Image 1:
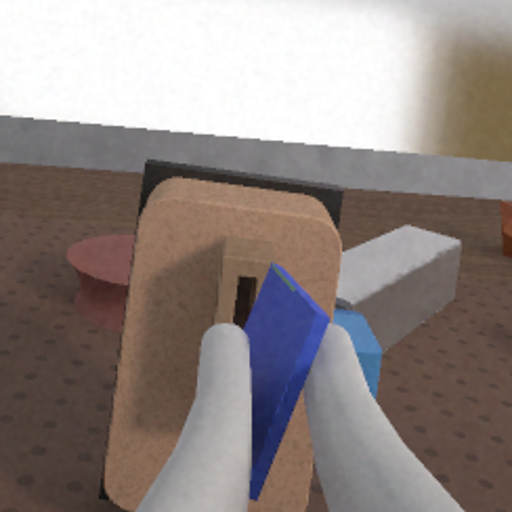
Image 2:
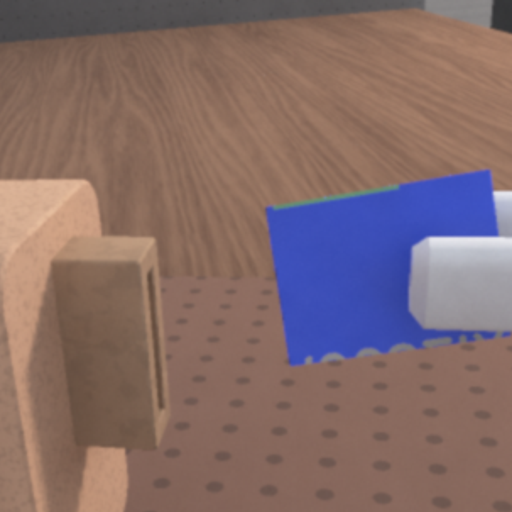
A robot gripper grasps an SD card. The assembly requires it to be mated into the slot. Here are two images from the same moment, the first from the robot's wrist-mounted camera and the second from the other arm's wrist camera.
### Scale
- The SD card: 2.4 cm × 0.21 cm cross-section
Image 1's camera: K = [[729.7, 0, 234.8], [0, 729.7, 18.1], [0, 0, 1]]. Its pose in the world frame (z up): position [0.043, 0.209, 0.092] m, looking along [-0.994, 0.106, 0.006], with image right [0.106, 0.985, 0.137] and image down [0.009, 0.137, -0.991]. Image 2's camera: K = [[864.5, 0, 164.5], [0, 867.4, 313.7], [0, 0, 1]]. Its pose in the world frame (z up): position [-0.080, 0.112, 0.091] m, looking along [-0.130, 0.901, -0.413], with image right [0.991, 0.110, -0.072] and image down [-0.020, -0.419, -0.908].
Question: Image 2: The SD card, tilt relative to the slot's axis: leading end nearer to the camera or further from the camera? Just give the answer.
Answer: Nearer

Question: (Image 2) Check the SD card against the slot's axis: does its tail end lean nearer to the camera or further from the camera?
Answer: Further

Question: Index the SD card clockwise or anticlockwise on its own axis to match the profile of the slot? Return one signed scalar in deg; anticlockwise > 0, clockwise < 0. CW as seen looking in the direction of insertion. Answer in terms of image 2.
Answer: +17.0

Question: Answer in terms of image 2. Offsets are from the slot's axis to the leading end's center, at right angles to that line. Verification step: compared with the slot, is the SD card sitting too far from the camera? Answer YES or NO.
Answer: NO

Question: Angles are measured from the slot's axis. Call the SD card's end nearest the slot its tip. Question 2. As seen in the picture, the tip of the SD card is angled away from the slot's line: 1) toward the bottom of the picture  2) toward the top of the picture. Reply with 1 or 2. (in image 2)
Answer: 1

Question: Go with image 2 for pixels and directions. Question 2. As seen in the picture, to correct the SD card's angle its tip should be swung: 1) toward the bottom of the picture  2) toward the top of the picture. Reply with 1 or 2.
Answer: 2

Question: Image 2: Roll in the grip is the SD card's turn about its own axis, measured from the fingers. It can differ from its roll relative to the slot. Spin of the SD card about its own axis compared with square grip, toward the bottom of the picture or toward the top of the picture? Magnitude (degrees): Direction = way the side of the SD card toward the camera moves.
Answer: Up, 24.4 degrees
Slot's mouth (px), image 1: [239, 341]
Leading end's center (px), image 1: [249, 331]
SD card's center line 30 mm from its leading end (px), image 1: [284, 399]
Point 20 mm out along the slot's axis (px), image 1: [239, 393]
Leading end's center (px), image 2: [277, 286]
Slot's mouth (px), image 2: [156, 345]
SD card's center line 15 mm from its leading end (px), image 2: [379, 271]
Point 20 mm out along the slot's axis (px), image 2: [282, 349]
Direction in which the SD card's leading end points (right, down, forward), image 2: [-0.97, 0.15, 0.17]
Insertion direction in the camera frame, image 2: [-0.97, -0.02, 0.22]
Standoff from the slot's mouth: 19.5 mm
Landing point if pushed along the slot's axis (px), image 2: [151, 284]
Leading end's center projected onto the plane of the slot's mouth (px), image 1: [247, 289]
